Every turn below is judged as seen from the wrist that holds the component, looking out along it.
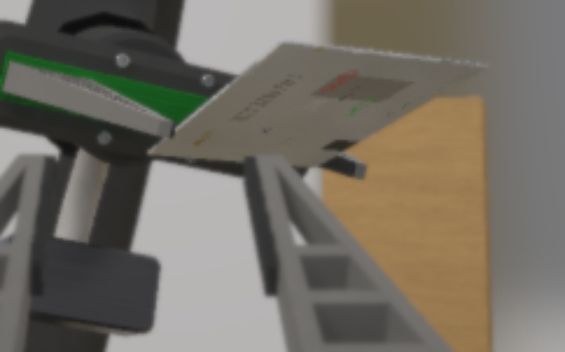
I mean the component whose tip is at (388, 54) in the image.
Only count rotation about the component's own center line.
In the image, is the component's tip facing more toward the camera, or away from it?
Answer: Toward
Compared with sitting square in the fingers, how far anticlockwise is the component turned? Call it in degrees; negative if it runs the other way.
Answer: -7
